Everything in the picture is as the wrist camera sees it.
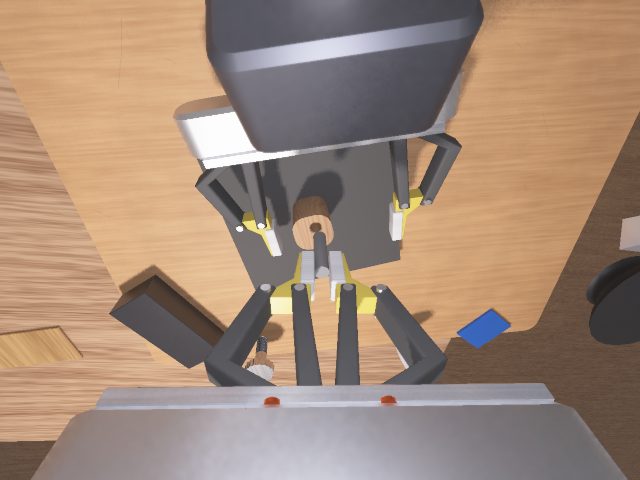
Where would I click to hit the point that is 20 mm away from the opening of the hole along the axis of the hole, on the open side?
(318, 242)
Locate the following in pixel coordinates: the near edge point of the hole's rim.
(315, 222)
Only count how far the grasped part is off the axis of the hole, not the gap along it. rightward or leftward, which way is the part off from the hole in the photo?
rightward
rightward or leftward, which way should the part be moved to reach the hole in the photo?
leftward
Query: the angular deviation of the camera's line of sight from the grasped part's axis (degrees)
33
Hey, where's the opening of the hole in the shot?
(315, 227)
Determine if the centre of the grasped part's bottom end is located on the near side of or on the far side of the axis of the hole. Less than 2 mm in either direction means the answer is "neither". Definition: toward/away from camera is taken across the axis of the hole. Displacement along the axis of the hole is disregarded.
near side
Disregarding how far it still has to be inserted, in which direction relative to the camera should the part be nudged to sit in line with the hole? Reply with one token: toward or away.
away
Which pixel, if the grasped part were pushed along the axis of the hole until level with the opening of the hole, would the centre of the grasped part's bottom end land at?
(316, 218)
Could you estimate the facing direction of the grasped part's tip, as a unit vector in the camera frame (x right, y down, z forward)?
[-0.04, -0.55, 0.84]
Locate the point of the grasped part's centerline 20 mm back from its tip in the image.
(320, 255)
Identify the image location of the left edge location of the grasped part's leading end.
(313, 237)
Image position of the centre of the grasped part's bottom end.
(319, 236)
